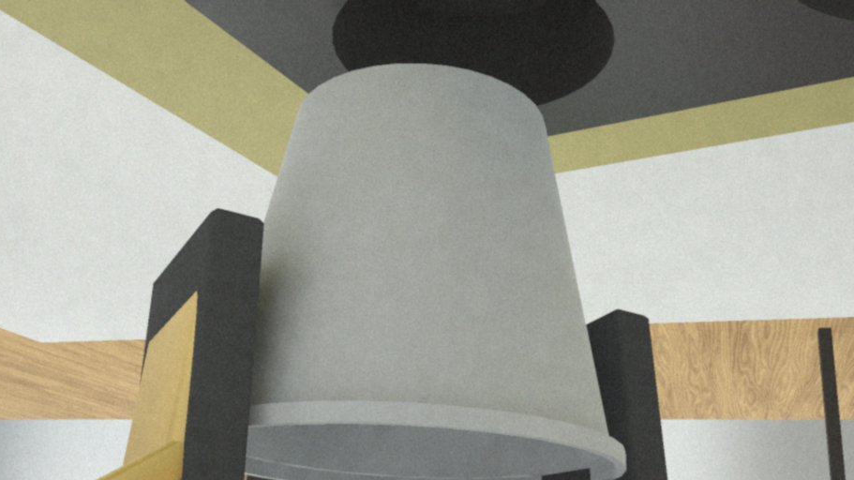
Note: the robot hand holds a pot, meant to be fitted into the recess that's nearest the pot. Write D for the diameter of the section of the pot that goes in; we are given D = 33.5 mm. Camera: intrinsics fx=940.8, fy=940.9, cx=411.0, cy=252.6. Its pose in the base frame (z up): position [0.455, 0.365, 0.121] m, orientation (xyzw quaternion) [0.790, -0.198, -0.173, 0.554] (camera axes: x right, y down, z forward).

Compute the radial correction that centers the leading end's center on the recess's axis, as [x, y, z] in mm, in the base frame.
[6.1, -2.3, 0.0]

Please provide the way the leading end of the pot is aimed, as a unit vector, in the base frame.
[-0.02, -0.03, -1.00]

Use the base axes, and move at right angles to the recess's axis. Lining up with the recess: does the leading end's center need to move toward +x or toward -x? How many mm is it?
+x, 6.1 mm

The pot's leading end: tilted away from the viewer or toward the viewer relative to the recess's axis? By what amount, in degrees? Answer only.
away, 2.3°

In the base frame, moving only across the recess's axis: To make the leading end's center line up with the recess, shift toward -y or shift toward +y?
-y

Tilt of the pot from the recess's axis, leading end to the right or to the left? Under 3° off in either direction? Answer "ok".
ok

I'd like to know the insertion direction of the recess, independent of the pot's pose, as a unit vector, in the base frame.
[0.00, 0.00, -1.00]

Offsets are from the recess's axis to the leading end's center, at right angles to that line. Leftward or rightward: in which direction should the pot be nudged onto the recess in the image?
Rightward

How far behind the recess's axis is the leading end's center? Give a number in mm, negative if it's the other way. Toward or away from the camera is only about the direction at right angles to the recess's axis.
1.1

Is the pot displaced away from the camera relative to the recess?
Yes
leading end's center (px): [420, 131]
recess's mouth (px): [471, 47]
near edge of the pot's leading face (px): [420, 63]
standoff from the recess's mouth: 12.7 mm
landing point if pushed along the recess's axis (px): [425, 50]
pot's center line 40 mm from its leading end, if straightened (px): [403, 427]
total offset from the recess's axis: 6.5 mm
